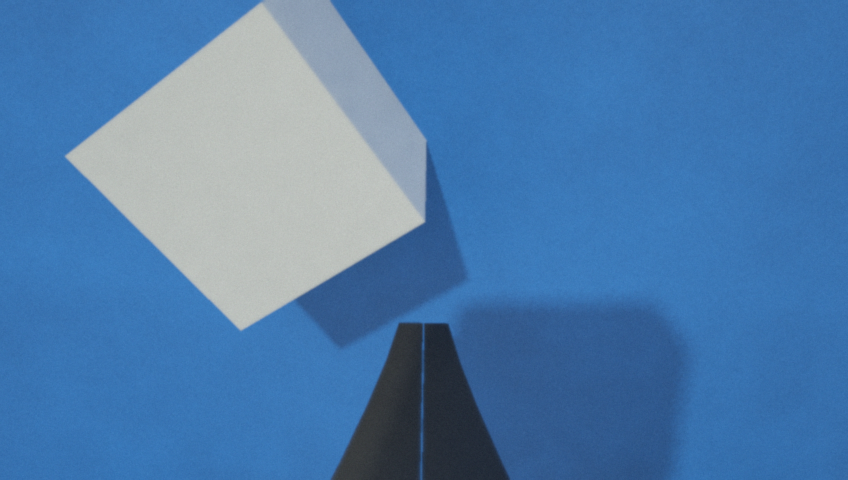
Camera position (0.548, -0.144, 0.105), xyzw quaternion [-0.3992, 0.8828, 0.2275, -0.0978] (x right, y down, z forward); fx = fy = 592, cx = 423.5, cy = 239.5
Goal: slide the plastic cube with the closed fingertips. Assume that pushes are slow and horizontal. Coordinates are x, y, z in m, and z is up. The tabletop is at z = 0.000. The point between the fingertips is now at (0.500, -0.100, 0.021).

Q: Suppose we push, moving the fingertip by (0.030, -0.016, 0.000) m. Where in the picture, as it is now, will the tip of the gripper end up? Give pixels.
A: (370, 158)

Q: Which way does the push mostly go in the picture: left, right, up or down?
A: up

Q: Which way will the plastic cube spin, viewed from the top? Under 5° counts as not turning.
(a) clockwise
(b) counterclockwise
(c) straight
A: b

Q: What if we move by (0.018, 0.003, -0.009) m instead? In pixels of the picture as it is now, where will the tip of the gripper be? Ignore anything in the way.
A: (345, 253)

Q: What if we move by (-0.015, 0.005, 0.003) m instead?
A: (456, 412)

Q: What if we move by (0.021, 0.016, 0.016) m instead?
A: (249, 377)
